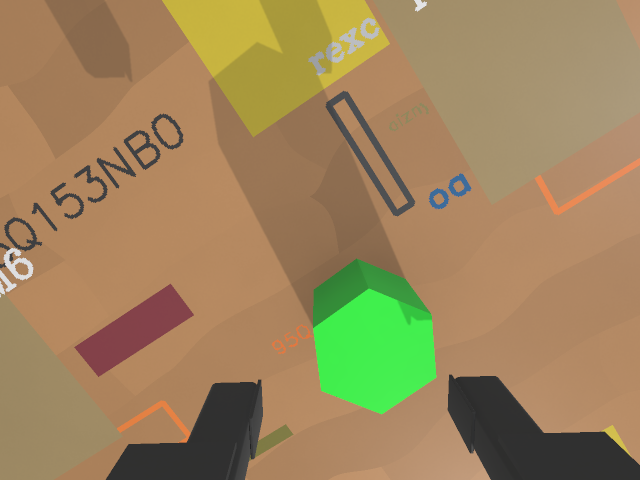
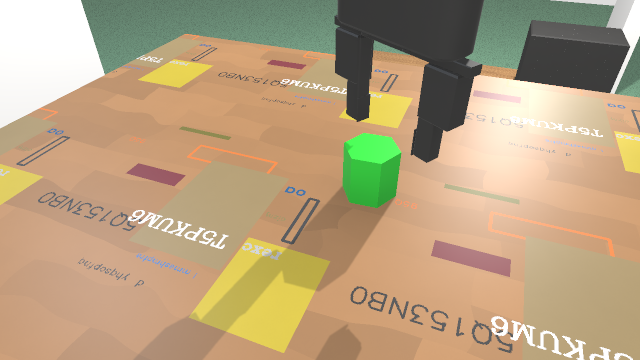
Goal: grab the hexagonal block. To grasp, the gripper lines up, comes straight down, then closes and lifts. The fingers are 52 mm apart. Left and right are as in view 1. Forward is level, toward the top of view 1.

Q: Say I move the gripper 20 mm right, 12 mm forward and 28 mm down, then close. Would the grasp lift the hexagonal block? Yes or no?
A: No

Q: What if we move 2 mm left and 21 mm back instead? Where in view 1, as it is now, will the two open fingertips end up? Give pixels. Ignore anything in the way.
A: [257, 464] and [437, 460]

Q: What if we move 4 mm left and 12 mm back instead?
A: [247, 436] and [430, 431]

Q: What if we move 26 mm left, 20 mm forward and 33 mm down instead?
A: [194, 292] and [346, 289]

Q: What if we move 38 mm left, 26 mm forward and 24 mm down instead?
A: [150, 283] and [313, 280]
